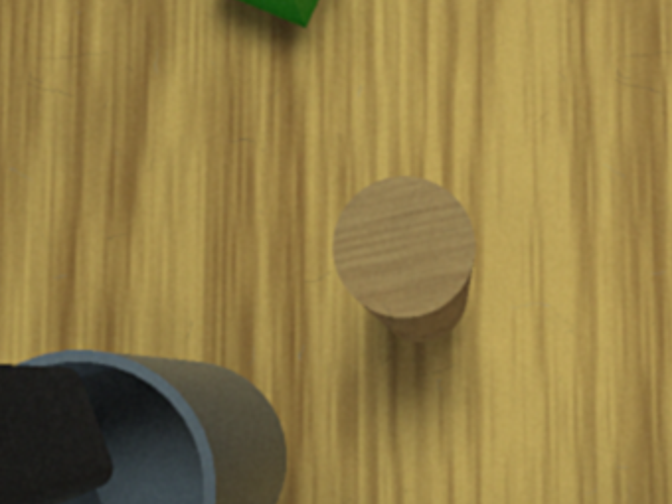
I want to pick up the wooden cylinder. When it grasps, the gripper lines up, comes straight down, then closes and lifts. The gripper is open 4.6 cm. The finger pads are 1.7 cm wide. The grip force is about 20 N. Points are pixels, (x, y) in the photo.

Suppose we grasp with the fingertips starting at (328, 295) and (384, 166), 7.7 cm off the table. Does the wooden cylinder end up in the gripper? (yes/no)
no
